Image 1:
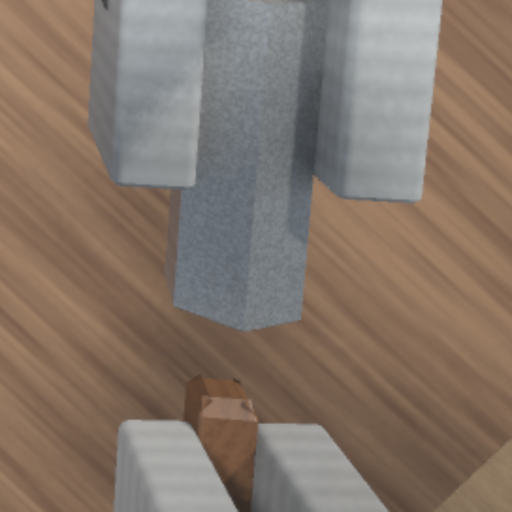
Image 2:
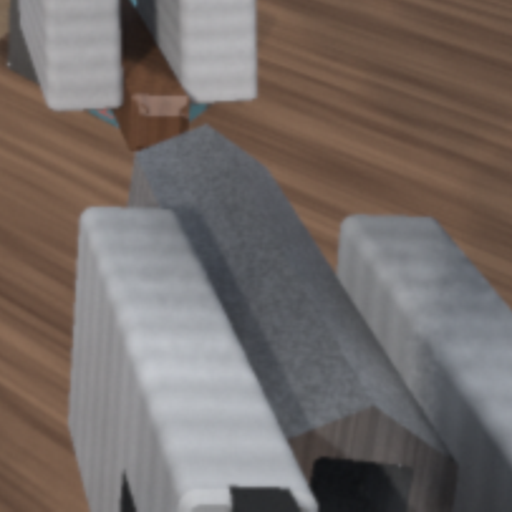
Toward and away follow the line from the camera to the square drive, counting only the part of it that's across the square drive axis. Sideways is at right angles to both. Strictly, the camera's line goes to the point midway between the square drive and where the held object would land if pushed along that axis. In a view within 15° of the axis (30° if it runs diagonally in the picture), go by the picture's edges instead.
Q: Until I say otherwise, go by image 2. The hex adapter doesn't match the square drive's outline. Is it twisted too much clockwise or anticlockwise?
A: clockwise
